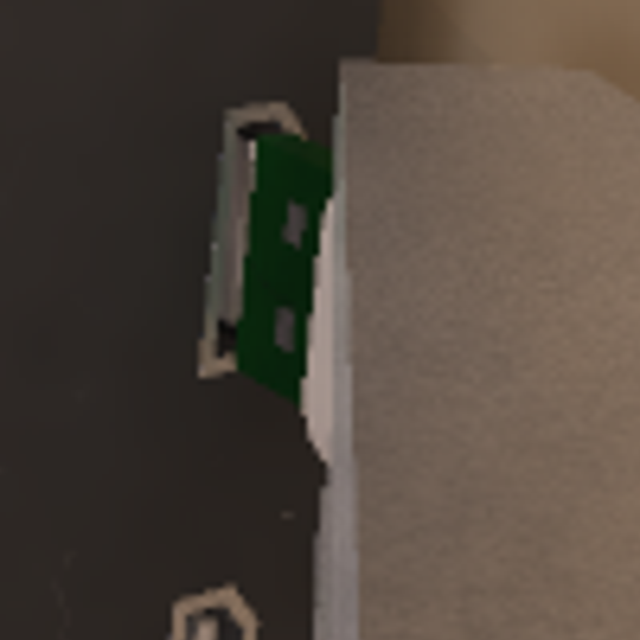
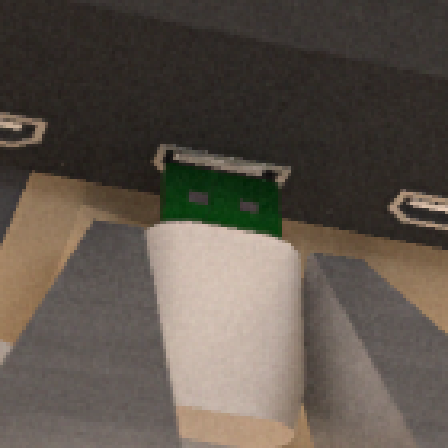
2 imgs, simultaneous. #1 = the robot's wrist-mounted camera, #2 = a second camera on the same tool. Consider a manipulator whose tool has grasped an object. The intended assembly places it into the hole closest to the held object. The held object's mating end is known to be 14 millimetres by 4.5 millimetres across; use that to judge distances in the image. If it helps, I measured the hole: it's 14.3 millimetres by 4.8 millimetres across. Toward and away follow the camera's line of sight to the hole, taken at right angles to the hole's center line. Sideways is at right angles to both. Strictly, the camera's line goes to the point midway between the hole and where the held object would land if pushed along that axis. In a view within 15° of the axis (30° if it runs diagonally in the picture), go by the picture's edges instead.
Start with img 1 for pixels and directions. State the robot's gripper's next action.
It's lined up and straight, so push it straight in.
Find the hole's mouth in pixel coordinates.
(257, 236)
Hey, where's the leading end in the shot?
(271, 246)
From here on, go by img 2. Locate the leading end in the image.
(217, 180)
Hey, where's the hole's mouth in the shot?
(218, 170)
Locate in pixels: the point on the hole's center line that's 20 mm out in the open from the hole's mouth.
(217, 325)
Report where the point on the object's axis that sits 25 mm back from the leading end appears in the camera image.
(218, 381)
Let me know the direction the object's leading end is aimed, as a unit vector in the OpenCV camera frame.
[0.08, -0.74, 0.67]
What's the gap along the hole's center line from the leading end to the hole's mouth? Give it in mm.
1.4 mm
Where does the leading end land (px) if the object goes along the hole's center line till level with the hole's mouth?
(217, 170)
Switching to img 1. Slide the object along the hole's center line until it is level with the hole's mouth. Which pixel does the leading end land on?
(256, 238)
